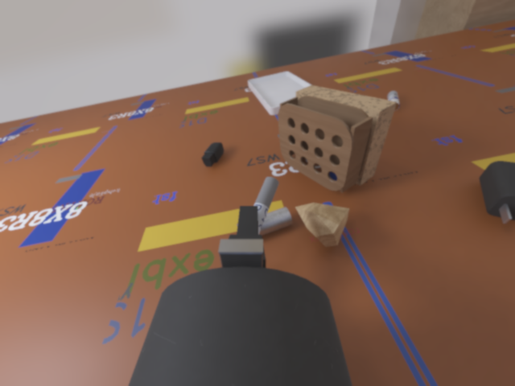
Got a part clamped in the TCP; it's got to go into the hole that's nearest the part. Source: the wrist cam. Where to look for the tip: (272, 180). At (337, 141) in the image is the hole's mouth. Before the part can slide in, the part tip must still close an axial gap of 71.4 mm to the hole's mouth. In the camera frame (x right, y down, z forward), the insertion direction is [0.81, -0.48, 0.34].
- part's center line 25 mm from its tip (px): (260, 209)
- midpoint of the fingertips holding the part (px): (249, 220)
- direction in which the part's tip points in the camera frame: [0.36, -0.82, 0.45]
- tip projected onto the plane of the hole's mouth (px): (337, 142)
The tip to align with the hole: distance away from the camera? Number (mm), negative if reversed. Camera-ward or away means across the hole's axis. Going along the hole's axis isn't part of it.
0
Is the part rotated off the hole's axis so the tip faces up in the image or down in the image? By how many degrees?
up, 31 degrees
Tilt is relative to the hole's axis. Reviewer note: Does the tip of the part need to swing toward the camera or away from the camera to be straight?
The tip needs to swing 12° toward the camera.
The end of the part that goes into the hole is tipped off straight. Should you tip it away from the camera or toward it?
toward
